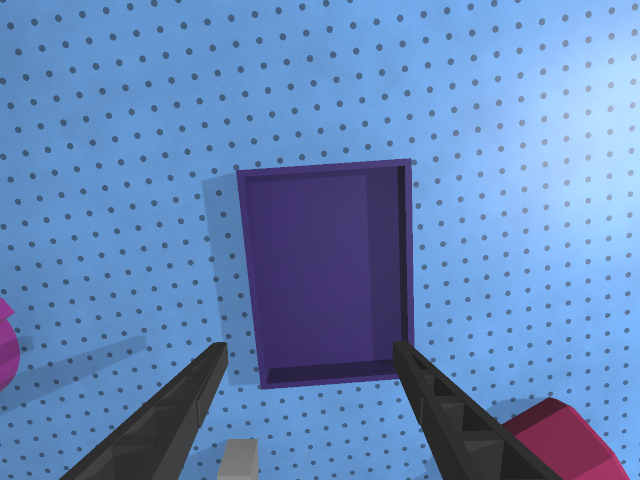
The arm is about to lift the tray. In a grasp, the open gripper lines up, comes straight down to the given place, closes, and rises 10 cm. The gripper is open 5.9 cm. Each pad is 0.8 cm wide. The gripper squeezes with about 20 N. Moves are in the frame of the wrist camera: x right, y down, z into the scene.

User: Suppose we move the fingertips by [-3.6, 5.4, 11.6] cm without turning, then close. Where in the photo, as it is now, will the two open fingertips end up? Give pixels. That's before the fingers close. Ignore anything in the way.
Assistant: [220, 376] and [306, 376]

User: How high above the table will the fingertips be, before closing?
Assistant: 0.8 cm

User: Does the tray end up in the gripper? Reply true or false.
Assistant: false

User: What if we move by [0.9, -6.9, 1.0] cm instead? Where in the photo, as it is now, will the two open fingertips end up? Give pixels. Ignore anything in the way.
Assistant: [257, 164] and [409, 165]

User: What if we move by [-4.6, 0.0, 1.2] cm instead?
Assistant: [119, 342] and [270, 341]
